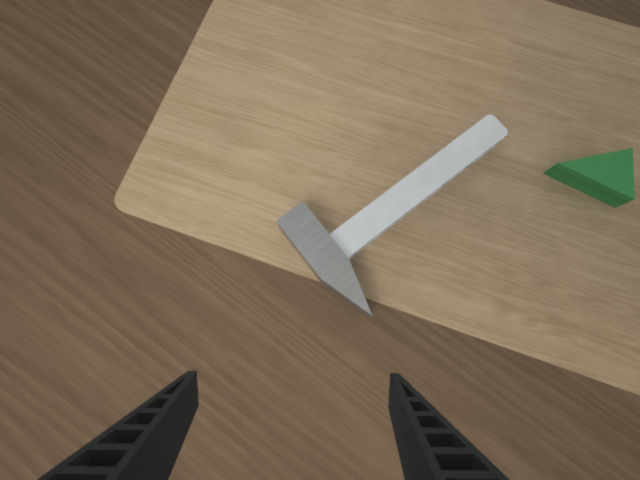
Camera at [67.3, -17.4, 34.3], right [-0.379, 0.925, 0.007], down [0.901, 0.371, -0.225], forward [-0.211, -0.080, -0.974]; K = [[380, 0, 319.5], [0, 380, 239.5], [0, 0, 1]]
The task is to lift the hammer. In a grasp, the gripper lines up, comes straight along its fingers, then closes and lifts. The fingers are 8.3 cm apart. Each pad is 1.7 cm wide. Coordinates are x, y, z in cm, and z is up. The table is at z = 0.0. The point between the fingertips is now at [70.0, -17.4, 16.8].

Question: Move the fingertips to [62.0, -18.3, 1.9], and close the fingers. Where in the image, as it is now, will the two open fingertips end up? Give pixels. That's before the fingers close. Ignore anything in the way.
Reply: [283, 265] and [379, 266]

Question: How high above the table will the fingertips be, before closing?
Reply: 1.9 cm

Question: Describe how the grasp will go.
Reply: It's held firmly, and lifts cleanly.

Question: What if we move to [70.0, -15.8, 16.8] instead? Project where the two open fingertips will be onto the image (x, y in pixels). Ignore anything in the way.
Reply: [232, 403] and [424, 405]
